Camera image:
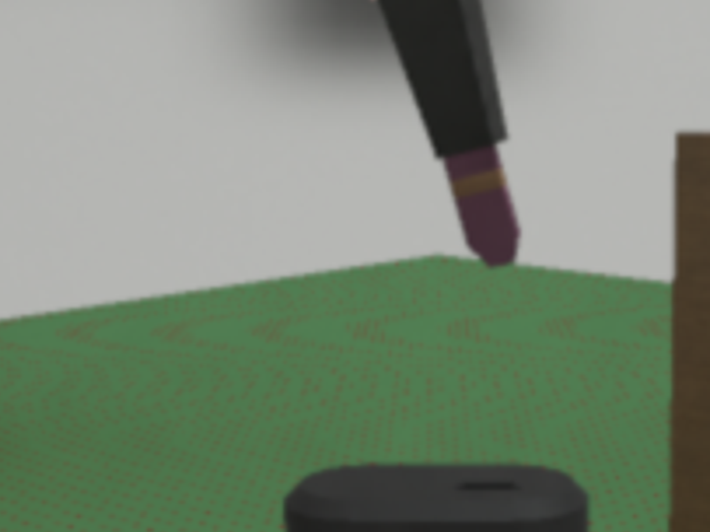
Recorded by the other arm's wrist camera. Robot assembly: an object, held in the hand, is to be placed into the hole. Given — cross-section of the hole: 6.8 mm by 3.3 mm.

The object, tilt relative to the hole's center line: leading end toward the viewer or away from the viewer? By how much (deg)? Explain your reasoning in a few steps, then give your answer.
If it were straight, the object would be seen about 83° from end-on
It's seen about 83° from end-on
Its tail end leans 83 - 83 = 0°
Answer: 0°
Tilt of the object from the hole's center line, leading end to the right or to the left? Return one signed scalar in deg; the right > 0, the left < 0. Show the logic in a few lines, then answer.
Leading end at (504, 264)
20 mm back along its center line: (454, 85)
If it were straight, that would be at (504, 78)
The difference has a component of 50.0 px to the left
At about 9.38 px/mm, that's 50.0 / 9.38 = 5.3 mm
Its tail end leans asin(5.3 / 20) = 15° that way, so its leading end points to the right
Answer: 15
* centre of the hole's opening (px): (487, 484)
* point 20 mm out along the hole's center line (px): (486, 303)
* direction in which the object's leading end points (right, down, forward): [0.27, 0.95, 0.15]
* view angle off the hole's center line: 74°
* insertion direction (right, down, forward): [0.00, 0.99, 0.15]
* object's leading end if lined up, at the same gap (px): (486, 268)
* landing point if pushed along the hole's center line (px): (505, 476)
